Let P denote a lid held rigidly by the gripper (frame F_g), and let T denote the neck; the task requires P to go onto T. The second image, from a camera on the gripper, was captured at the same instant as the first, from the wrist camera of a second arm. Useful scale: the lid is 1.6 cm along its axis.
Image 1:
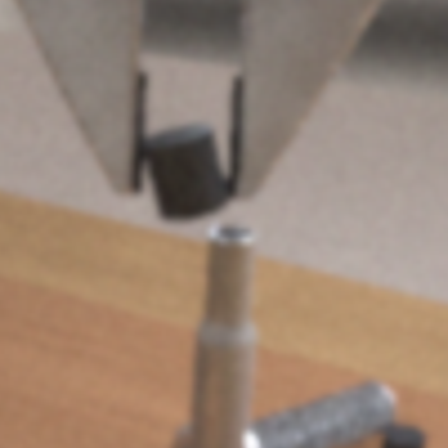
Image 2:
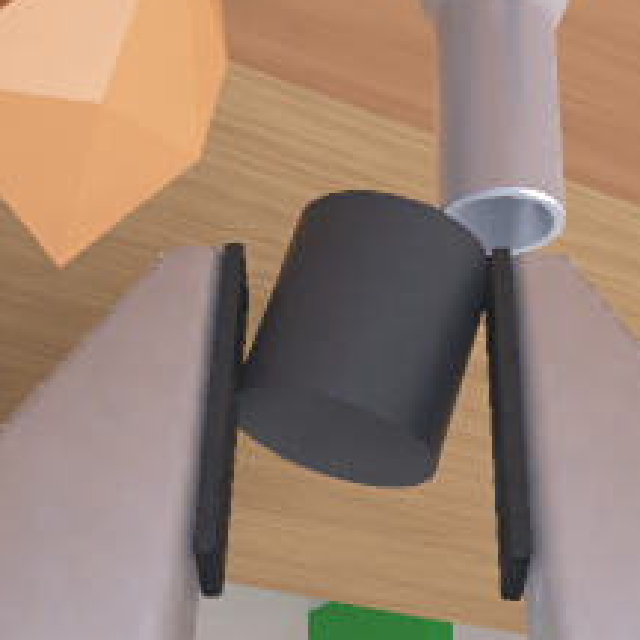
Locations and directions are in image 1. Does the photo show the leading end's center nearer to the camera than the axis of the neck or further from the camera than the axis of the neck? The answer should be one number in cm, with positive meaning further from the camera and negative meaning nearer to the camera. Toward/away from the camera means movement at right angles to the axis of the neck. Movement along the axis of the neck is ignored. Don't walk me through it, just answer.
0.24

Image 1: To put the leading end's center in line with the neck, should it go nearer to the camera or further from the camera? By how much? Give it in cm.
nearer, 0.24 cm

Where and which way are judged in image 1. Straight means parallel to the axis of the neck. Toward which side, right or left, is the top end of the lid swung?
left

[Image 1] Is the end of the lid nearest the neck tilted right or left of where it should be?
right
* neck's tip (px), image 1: [232, 232]
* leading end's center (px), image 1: [194, 209]
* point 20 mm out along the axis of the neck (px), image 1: [239, 139]
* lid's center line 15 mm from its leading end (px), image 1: [177, 141]
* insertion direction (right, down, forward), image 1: [-0.06, 0.93, 0.35]
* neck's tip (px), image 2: [500, 224]
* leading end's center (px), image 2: [396, 247]
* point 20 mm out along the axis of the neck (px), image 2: [508, 462]
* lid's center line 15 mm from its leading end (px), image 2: [337, 422]
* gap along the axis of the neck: 0.39 cm
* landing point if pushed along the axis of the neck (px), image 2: [397, 204]
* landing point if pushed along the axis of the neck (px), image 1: [193, 226]

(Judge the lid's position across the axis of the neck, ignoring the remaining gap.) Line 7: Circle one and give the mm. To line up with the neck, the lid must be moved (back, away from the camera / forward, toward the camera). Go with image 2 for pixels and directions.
Back, away from the camera, 3.4 mm

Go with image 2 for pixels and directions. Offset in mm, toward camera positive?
3.4 mm
